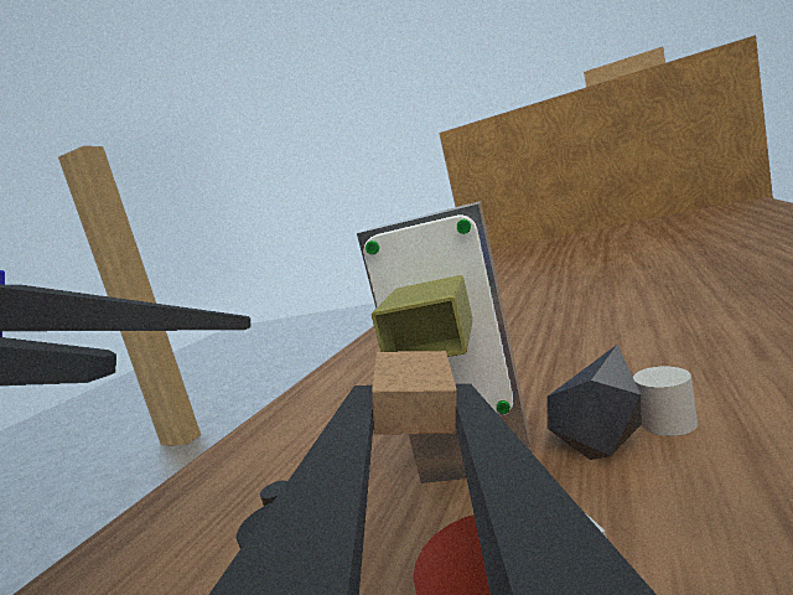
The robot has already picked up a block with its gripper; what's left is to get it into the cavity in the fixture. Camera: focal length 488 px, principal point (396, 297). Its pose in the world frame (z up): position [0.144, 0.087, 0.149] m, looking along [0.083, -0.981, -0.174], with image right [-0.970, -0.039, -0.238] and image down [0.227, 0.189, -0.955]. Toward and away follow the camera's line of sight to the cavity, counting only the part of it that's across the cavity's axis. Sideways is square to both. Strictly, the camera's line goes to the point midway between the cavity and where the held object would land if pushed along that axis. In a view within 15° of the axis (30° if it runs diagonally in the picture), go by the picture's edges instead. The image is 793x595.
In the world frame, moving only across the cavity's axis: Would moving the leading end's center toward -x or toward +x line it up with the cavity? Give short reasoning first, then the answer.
Move to the right ≈ -3.9 mm, along [-0.77, 0.13, -0.62]
Move further from the camera ≈ -8.6 mm, along [0.61, -0.10, -0.78]
x: -3.9 × -0.77 + -8.6 × 0.61 = -2.2 mm
Answer: -x
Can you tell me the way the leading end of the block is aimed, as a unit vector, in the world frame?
[0.02, -1.00, 0.06]
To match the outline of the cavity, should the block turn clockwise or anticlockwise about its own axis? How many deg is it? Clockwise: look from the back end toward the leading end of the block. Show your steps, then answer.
Across its leading end, its midline runs from (377, 370) to (445, 369)
Matched to the cavity, that would run from (378, 377) to (444, 361)
So it's rolled about 13° clockwise
Answer: 13° anticlockwise
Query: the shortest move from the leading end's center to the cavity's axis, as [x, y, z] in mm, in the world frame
[-2.3, 0.4, 9.2]
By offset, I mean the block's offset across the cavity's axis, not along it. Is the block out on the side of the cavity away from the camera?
Yes
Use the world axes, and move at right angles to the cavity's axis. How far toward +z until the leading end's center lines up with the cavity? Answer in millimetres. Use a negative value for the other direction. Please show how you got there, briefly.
Move to the right ≈ -3.9 mm, along [-0.77, 0.13, -0.62]
Move further from the camera ≈ -8.6 mm, along [0.61, -0.10, -0.78]
z: -3.9 × -0.62 + -8.6 × -0.78 = 9.1 mm
Answer: 9.1
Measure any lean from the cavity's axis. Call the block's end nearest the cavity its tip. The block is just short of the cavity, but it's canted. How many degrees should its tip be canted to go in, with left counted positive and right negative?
-11°
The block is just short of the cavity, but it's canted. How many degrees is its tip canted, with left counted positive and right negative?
+11°
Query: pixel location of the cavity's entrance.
(418, 332)
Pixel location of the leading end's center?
(411, 369)
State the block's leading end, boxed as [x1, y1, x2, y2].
[376, 350, 445, 388]
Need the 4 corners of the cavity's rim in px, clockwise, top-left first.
(374, 315), (451, 300), (462, 350), (387, 363)
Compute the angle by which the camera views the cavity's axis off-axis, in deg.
19
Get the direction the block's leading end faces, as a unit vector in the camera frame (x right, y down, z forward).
[0.00, -0.24, 0.97]
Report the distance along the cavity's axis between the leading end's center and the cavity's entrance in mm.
16.1 mm
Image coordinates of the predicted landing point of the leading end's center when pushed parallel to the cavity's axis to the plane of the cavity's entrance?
(418, 355)
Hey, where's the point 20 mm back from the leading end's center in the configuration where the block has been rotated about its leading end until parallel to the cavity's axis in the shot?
(401, 391)
